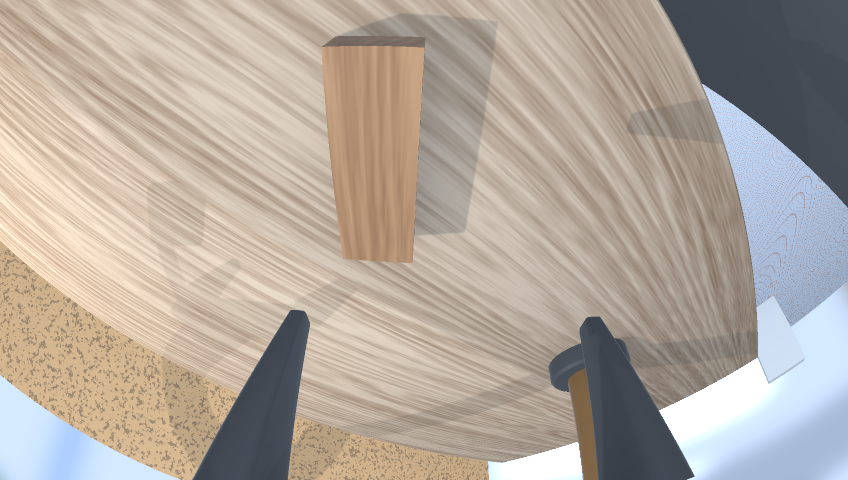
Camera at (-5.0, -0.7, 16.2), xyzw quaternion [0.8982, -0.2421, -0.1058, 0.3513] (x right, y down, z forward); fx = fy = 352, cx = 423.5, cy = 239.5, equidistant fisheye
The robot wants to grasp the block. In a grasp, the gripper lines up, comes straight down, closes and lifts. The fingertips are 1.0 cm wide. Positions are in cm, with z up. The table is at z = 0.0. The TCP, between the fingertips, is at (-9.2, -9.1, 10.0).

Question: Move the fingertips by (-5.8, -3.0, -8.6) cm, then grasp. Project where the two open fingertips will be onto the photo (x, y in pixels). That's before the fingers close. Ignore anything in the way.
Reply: (308, 250) and (458, 256)

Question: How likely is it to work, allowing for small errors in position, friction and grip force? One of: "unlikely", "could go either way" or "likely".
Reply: could go either way
